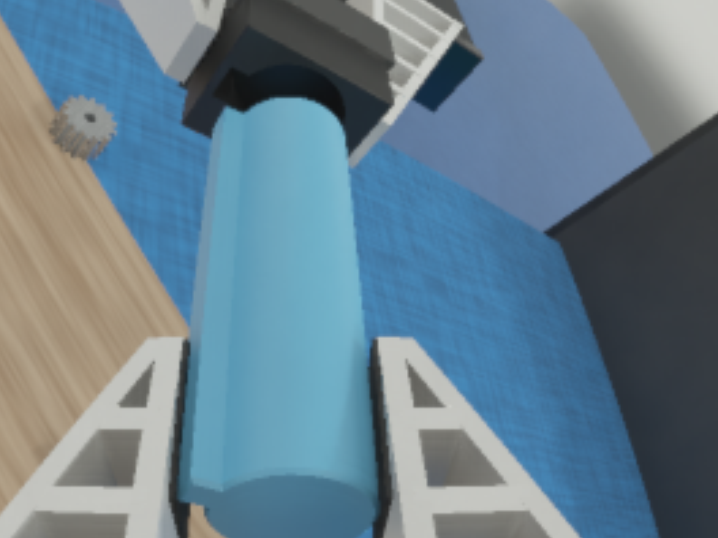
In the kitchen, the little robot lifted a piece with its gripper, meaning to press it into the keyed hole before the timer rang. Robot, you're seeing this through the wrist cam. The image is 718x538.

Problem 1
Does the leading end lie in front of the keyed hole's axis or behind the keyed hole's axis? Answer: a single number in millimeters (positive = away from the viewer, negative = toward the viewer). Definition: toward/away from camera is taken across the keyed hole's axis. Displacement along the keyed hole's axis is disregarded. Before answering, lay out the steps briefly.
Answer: Leading end at (288, 143), keyed hole at (286, 114)
Gap along the axis ≈ 12.6 mm
Pushed straight in, it lands at (287, 105)
Its miss has a component of 8.7 px toward the viewer
Scale that way ≈ 4.39 px/mm
Offset = 8.7 / 4.39 = 2.0 mm
Answer: -2.0

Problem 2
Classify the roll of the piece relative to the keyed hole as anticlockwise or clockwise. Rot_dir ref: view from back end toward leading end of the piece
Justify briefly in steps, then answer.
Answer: Across its leading end, its midline runs from (231, 120) to (343, 166)
Matched to the keyed hole, that would run from (233, 116) to (339, 170)
So it's rolled about 6° anticlockwise
Answer: anticlockwise

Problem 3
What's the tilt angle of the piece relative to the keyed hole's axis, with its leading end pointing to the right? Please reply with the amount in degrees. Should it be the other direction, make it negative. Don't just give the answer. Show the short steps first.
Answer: Leading end at (288, 143)
50 mm back along its center line: (290, 363)
If it were straight, that would be at (292, 368)
The difference has a component of 1.9 px to the left
At about 7.7 px/mm, that's 1.9 / 7.7 = 0.2 mm
Its back end leans asin(0.2 / 50) = 0° that way
Answer: 0
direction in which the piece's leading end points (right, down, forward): [-0.02, -0.77, 0.64]
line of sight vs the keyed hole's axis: 33°
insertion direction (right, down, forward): [-0.02, -0.78, 0.62]
